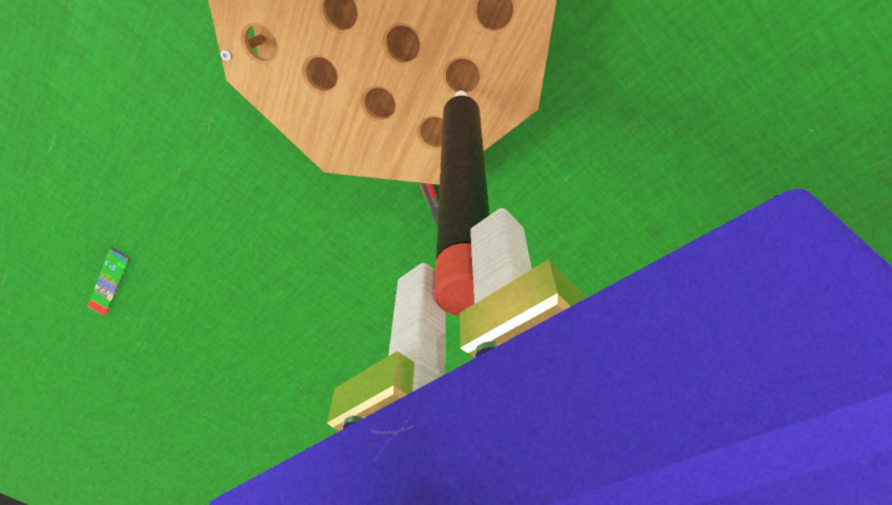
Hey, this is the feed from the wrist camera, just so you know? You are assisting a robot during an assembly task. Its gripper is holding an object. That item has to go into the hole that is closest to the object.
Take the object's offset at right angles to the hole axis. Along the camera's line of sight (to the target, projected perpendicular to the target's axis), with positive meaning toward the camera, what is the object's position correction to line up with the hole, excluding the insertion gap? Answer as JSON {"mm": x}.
{"mm": 3.6}
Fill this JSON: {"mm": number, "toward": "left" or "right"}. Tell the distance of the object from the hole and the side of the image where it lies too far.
{"mm": 1.4, "toward": "right"}
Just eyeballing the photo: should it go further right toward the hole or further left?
It should go further left.
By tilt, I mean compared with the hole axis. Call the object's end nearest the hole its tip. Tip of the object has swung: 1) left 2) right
1
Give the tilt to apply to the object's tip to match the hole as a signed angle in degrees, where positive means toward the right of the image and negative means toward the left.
+8.1°
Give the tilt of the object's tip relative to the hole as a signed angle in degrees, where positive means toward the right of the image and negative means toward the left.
-8.1°
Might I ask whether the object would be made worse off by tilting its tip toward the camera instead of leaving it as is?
Yes
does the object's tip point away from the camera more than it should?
no
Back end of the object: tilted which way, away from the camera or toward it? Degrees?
Away from the camera, 2.8°
